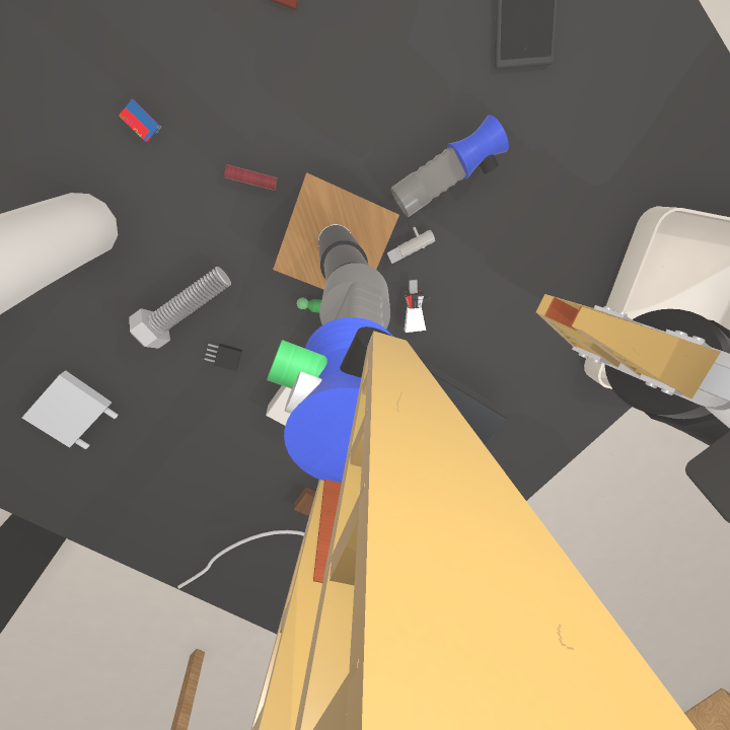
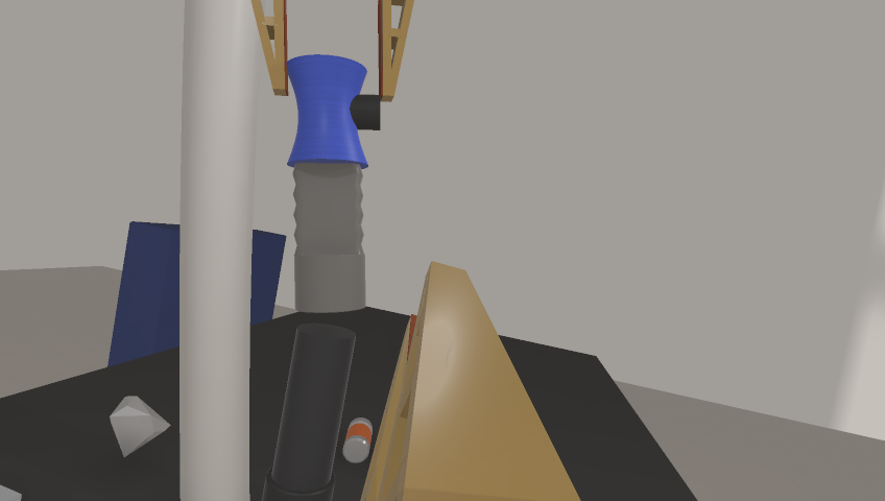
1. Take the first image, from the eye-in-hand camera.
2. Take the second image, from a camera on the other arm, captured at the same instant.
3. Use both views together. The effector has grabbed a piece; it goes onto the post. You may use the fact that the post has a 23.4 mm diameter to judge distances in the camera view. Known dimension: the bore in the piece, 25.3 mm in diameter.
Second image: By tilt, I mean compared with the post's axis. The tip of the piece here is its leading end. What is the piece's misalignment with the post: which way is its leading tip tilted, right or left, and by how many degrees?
Right, 11 degrees
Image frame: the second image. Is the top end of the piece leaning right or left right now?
Left
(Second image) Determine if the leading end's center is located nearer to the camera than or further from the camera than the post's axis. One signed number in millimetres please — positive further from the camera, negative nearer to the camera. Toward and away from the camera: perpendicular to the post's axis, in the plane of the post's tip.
-0.6
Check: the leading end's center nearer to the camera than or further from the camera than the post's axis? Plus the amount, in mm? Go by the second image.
nearer, 0.6 mm
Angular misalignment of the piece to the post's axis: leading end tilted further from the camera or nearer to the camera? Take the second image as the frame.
nearer
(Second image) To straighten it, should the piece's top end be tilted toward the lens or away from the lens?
Toward the lens, 3 degrees.
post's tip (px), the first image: (353, 288)
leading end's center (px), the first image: (356, 293)
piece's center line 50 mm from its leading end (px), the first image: (353, 351)
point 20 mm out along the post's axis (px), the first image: (357, 299)
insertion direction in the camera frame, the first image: [-0.11, -0.38, 0.92]
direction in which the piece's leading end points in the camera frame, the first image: [0.01, -0.52, 0.85]
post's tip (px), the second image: (327, 330)
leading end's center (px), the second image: (331, 307)
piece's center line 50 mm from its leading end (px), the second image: (328, 182)
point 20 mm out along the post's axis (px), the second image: (335, 282)
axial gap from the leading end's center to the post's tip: 9.6 mm
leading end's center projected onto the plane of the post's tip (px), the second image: (326, 331)
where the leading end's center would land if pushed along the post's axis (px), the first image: (354, 288)
